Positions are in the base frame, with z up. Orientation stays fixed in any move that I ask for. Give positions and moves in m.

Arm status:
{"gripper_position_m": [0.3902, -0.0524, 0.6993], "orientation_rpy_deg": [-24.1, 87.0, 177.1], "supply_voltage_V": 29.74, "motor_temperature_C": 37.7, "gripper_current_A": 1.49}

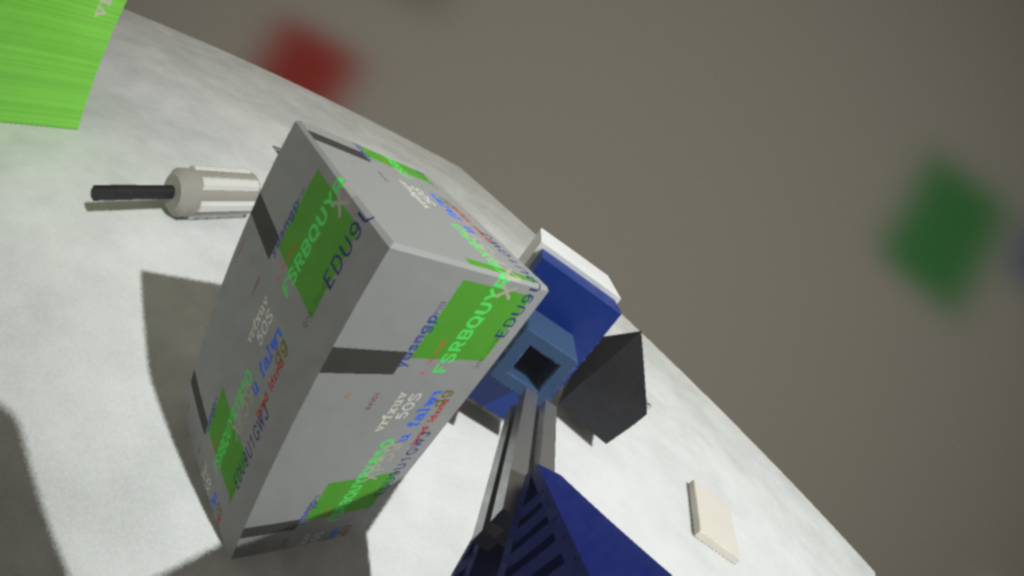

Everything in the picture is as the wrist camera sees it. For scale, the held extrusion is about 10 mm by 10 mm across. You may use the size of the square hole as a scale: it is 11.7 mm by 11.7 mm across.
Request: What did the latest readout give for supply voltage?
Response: 29.74 V
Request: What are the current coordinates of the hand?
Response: [0.3902, -0.0524, 0.6993]
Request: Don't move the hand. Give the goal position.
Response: [0.3902, -0.0524, 0.6993]
